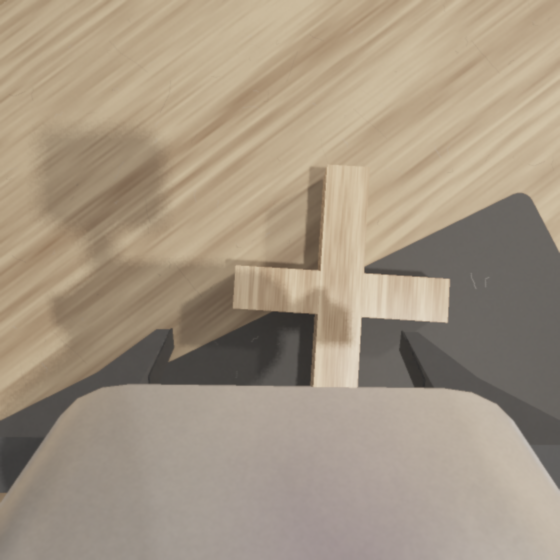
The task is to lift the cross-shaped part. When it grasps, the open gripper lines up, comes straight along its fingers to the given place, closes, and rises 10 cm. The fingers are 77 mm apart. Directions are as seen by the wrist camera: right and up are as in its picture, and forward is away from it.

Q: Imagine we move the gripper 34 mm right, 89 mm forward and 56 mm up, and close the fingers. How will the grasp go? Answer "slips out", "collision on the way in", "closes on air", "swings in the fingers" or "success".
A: success

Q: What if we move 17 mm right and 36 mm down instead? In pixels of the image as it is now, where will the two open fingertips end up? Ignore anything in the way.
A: (224, 443) and (451, 446)

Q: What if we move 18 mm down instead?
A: (173, 391) and (400, 394)
